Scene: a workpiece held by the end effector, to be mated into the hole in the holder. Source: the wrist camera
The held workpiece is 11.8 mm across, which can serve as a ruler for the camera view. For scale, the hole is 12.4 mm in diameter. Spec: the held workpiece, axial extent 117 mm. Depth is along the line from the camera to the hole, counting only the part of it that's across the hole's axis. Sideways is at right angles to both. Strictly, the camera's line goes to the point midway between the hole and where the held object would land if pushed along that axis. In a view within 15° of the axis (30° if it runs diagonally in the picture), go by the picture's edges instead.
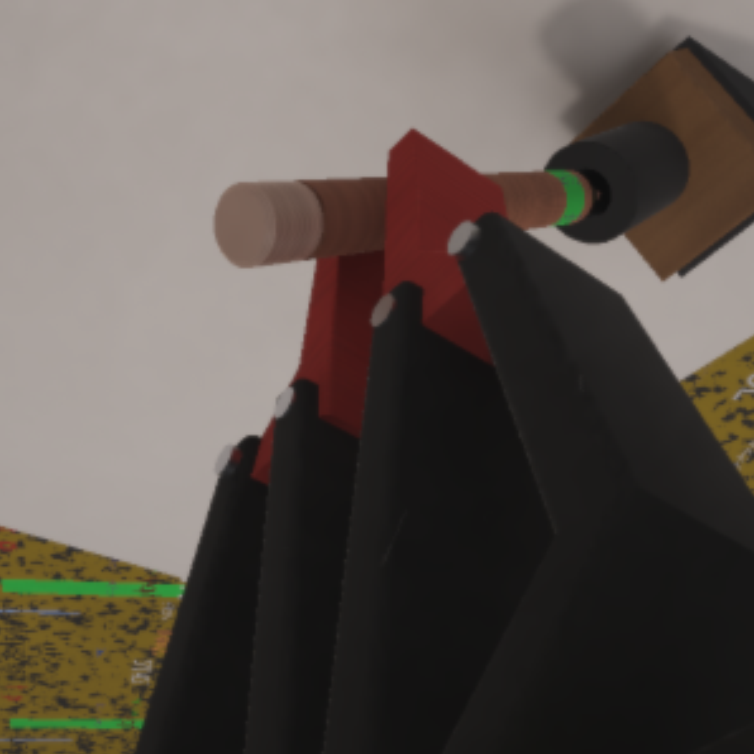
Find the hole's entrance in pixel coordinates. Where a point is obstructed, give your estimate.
[587, 193]
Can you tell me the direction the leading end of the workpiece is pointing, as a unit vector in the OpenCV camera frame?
[0.57, 0.00, 0.82]
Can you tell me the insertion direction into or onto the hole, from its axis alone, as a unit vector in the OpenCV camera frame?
[0.53, -0.15, 0.83]
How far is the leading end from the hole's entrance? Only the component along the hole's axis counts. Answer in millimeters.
12.1 mm
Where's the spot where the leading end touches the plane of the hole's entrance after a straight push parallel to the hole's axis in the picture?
[616, 185]
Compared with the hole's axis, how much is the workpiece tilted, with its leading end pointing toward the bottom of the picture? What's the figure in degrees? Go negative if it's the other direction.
9
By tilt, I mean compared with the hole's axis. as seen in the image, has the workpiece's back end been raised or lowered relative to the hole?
it's been raised.
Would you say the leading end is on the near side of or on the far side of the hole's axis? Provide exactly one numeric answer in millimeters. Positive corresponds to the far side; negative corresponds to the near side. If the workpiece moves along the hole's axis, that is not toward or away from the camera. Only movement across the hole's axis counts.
-7.8
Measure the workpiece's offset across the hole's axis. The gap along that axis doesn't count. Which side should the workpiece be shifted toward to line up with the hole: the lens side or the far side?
the far side
